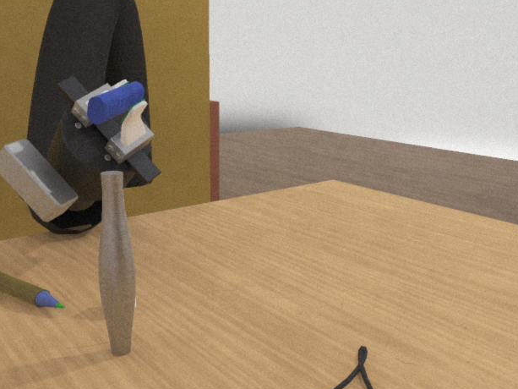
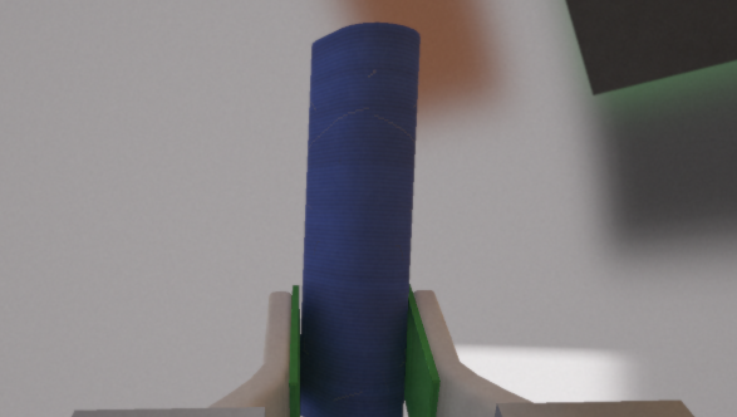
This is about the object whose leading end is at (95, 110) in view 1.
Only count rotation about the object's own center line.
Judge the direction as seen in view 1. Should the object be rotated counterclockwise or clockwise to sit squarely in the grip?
clockwise
